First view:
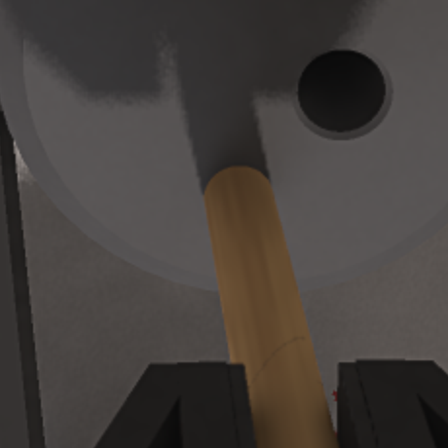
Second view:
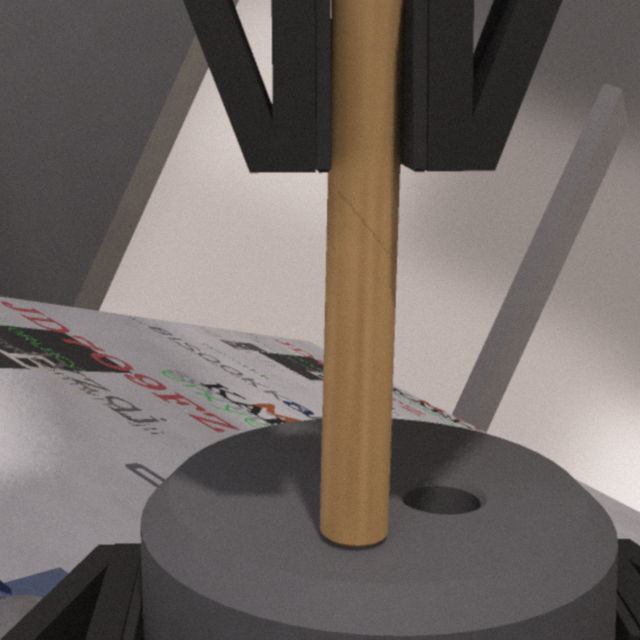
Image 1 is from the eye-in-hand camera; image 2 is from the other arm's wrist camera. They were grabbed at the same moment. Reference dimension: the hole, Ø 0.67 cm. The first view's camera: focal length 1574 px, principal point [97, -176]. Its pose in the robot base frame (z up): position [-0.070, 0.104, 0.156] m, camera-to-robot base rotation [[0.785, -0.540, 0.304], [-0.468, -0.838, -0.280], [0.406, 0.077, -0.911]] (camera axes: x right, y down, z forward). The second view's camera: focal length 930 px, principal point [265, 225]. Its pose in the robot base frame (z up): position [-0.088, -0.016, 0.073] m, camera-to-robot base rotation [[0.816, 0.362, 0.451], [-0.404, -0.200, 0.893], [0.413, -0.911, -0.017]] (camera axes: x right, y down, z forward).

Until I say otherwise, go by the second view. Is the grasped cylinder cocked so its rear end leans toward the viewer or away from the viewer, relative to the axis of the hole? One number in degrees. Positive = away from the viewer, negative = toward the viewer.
-2
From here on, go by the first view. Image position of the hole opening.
[342, 93]
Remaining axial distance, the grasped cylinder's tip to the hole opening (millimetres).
0 mm
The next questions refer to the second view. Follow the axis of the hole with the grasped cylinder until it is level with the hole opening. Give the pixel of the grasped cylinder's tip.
[353, 536]
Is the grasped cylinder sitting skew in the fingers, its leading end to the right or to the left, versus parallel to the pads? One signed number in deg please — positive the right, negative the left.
-1
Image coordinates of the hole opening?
[441, 495]
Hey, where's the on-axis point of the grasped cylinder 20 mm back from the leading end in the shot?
[360, 283]
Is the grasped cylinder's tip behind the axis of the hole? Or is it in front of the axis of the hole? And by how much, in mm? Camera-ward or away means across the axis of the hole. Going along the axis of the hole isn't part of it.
9 mm in front
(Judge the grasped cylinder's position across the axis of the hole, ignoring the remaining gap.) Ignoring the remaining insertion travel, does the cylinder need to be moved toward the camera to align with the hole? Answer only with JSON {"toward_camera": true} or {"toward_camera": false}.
{"toward_camera": false}
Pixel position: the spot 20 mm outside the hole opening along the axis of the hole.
[443, 267]
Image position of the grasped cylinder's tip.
[353, 533]
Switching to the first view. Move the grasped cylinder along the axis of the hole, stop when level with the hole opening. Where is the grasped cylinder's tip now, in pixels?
[237, 193]
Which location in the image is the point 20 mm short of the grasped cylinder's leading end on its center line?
[269, 343]
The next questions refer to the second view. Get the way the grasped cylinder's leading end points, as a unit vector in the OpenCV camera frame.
[-0.01, 0.99, 0.15]
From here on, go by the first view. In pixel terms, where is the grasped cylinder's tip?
[238, 195]
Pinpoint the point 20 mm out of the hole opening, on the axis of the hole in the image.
[386, 213]
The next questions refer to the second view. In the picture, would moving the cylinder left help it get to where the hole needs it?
No
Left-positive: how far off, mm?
7 mm
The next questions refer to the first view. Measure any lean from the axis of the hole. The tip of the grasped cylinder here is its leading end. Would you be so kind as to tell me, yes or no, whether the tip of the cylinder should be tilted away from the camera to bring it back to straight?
Yes
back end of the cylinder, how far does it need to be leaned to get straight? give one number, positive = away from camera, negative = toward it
-2°
